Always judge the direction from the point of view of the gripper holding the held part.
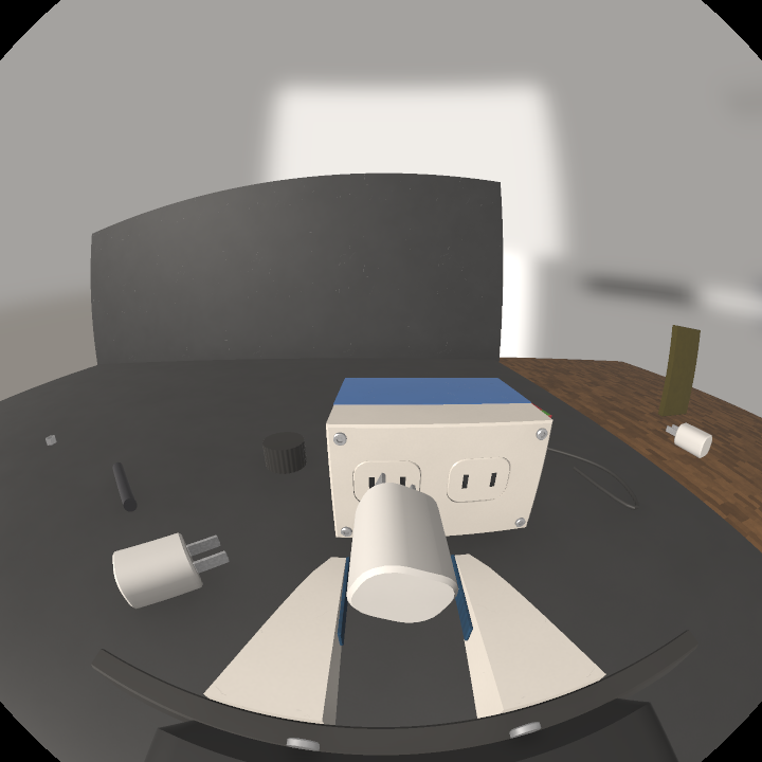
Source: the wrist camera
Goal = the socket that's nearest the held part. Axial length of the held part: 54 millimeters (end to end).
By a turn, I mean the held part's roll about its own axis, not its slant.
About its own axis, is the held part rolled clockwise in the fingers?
yes
